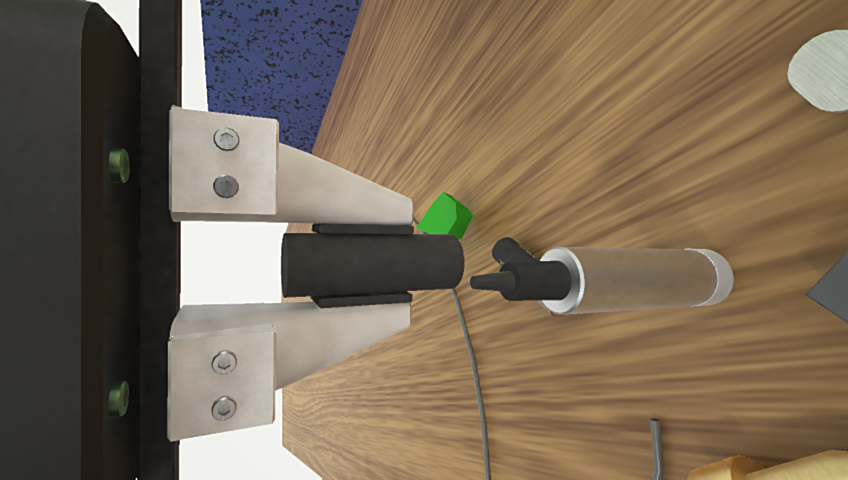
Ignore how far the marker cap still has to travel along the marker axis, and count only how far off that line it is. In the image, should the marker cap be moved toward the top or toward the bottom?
Bottom

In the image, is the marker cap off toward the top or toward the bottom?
Top

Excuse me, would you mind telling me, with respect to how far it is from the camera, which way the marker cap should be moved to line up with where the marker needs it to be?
Nearer the camera

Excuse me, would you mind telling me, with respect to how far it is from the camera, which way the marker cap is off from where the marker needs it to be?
Too far from the camera

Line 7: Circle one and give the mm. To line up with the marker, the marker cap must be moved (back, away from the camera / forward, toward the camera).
Forward, toward the camera, 9.9 mm
